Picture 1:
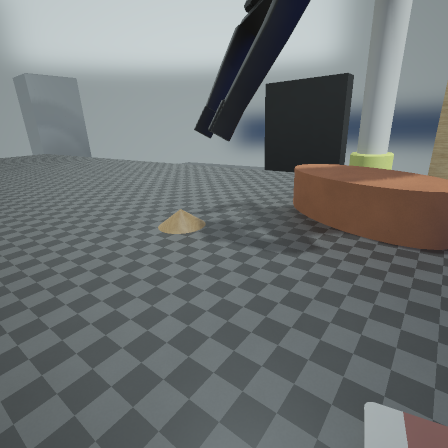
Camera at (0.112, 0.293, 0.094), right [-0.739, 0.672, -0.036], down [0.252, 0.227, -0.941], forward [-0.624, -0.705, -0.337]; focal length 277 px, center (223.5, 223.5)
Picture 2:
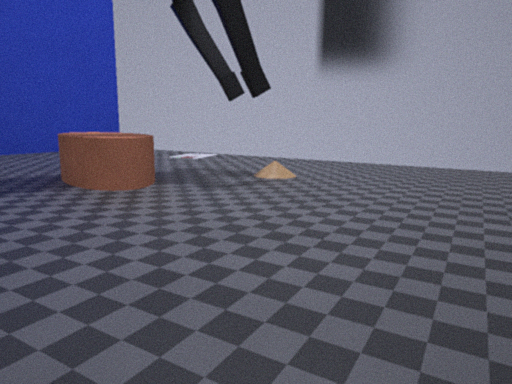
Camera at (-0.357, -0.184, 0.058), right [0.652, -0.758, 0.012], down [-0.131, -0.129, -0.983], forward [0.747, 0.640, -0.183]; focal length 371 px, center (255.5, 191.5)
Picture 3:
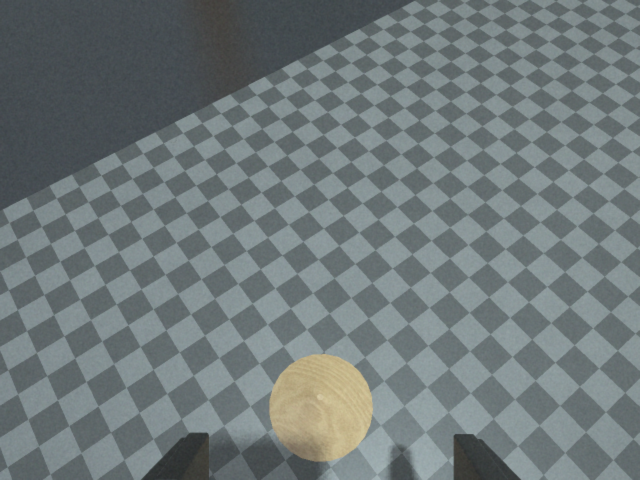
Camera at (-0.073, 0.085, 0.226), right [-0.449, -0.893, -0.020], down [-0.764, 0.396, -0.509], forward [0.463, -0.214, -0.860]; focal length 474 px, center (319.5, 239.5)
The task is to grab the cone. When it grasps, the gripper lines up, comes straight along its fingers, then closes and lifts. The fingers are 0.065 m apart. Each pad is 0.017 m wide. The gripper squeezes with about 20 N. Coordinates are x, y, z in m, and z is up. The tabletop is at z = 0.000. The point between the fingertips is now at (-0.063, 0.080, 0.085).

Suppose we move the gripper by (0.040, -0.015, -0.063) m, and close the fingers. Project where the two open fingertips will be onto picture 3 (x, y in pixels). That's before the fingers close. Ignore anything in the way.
(243, 374) and (395, 374)

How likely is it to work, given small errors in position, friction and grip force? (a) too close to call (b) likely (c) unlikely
c
